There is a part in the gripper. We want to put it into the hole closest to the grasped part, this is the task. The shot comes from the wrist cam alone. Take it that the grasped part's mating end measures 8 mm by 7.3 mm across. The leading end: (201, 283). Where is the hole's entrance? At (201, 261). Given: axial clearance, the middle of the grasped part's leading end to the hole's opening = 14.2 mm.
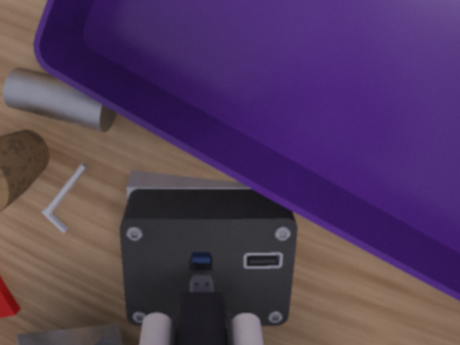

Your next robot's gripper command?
It's lined up and straight, so guide it straight in.
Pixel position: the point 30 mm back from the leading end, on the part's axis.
(201, 340)
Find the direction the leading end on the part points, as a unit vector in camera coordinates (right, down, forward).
[0.02, -0.28, 0.96]
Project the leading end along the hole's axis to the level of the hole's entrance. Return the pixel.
(201, 261)
